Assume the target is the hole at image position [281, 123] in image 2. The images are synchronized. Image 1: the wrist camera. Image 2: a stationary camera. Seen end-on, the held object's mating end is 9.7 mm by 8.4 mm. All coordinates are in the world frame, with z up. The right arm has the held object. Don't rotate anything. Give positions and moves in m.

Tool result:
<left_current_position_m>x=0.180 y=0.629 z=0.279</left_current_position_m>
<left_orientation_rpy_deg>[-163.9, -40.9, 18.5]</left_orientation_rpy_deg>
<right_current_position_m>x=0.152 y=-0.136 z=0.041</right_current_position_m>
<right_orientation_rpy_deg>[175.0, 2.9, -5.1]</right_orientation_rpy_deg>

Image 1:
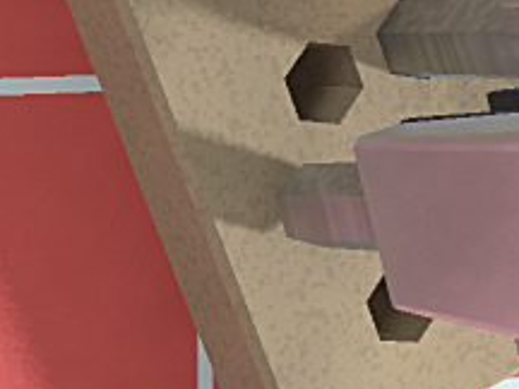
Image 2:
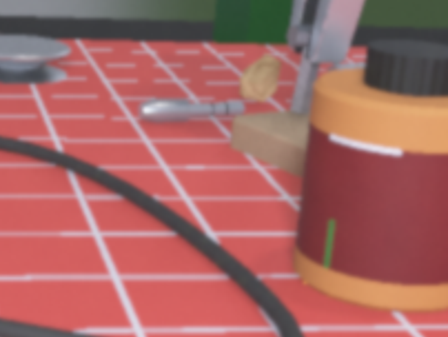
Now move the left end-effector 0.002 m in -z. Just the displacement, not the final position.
x=0.000 y=0.000 z=-0.002
